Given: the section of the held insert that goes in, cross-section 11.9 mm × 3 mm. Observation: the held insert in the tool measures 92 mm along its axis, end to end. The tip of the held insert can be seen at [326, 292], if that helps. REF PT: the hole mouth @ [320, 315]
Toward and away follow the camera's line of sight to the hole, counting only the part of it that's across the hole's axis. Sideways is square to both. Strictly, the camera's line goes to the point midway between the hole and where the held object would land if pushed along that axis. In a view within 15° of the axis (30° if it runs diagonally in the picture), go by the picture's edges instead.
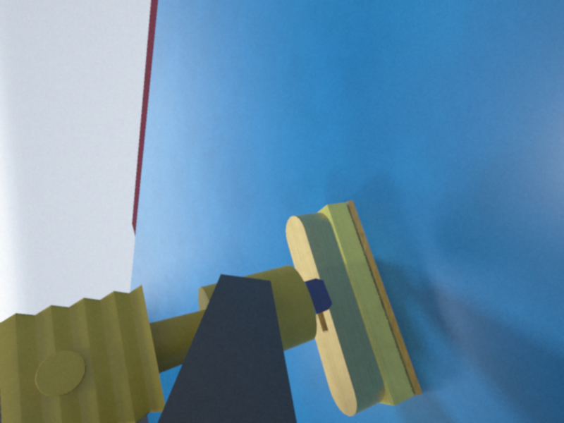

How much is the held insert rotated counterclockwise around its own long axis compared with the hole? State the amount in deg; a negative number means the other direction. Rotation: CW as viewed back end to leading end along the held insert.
4
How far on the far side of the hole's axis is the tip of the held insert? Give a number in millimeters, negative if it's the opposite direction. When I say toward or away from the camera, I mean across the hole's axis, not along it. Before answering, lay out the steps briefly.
Leading end at [326, 292], hole at [320, 315]
Gap along the axis ≈ 2.5 mm
Pushed straight in, it lands at [331, 291]
Its miss has a component of 17.6 px towards the camera
Scale that way ≈ 1.33 px/mm
Offset = 17.6 / 1.33 = 13.2 mm
So: -13.2
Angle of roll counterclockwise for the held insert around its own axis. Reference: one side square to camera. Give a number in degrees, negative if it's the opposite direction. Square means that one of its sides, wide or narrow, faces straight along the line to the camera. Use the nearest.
5
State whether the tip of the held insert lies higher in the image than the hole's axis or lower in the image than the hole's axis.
higher
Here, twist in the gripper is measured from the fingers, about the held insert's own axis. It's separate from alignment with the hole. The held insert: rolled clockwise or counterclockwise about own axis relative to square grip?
clockwise
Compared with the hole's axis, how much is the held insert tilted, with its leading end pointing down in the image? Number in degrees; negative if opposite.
-2
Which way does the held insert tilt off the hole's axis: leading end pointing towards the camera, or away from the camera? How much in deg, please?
away, 2°
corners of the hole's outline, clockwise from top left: [314, 300], [318, 298], [327, 330], [323, 331]
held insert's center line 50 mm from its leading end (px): [191, 335]
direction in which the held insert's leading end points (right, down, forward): [0.86, -0.13, 0.49]
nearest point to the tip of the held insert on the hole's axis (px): [315, 316]
